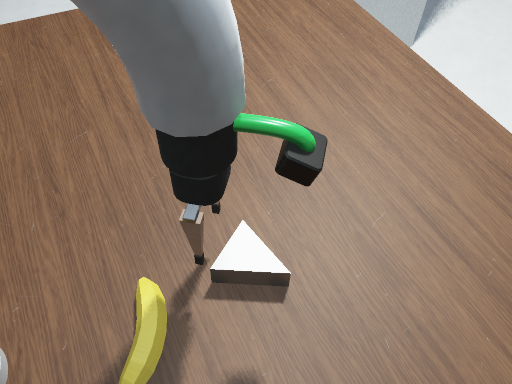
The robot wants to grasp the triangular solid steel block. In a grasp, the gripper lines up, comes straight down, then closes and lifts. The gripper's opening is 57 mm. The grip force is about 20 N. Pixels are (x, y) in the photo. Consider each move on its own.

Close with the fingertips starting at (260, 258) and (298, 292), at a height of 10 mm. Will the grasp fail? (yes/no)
yes

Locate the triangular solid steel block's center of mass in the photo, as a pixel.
(247, 260)

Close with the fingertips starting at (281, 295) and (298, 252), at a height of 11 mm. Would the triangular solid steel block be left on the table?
Yes
